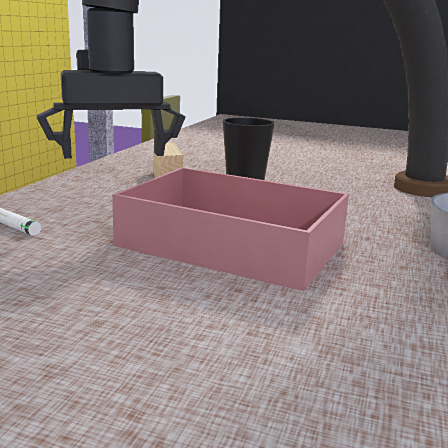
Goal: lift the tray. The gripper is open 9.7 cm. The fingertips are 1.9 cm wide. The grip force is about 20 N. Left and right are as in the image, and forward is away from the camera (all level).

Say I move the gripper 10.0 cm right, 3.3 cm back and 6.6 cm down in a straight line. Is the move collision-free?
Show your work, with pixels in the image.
Path of the gripper's tip: (114, 155) to (197, 220)
Height above the table: 8.0 cm to 1.4 cm
After 9.1 cm, a finger hits the tray at (134, 186).
Answer: No
